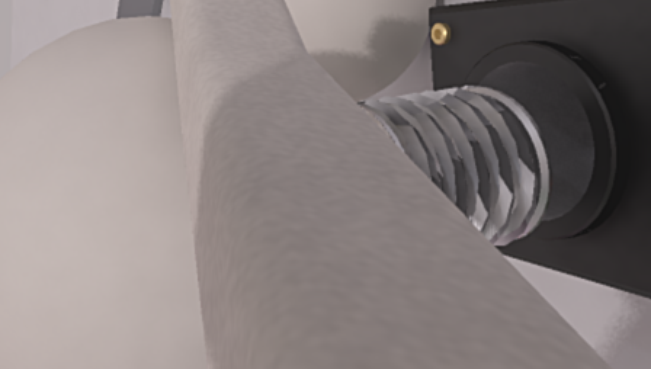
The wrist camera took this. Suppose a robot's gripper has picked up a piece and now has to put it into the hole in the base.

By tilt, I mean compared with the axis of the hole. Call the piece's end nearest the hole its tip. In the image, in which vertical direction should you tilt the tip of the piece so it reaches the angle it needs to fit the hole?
Down

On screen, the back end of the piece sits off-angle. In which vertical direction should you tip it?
Up

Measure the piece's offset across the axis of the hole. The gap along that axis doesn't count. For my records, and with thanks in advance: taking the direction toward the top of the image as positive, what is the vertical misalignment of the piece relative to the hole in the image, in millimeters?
-3 mm

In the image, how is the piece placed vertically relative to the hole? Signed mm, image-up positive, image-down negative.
-3 mm

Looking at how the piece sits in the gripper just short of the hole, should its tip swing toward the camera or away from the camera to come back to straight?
Its tip should swing 2° toward the camera.

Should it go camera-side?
No.

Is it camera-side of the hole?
Yes.
